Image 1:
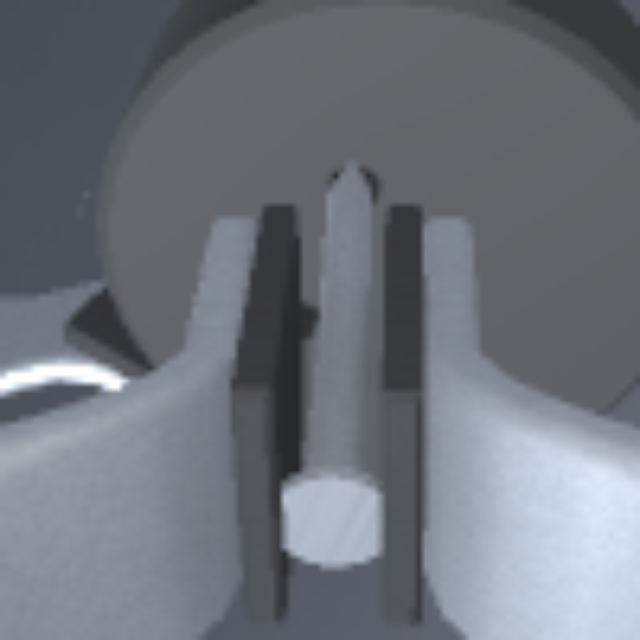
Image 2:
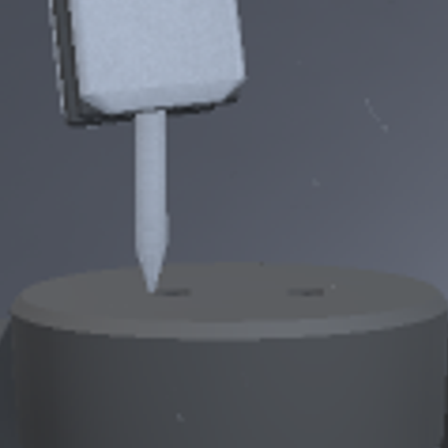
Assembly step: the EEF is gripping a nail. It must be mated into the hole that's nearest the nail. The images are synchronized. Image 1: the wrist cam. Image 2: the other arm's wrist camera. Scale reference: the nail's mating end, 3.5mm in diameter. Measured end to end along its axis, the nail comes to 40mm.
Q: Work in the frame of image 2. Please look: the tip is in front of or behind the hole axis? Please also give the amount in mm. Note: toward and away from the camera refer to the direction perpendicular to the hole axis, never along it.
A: 1 mm in front
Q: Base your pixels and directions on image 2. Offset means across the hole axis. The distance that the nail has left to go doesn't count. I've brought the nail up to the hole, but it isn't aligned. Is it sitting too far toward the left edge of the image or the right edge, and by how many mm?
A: The left edge, 2 mm
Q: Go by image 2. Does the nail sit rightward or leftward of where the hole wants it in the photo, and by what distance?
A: Leftward, 2 mm
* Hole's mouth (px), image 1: [354, 187]
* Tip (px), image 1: [352, 162]
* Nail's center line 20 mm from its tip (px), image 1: [343, 314]
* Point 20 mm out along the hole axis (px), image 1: [332, 336]
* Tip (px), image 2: [151, 292]
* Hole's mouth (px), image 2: [173, 292]
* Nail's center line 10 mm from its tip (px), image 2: [150, 202]
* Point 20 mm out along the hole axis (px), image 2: [171, 113]
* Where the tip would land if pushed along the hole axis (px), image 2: [151, 294]
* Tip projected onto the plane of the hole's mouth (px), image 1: [352, 161]
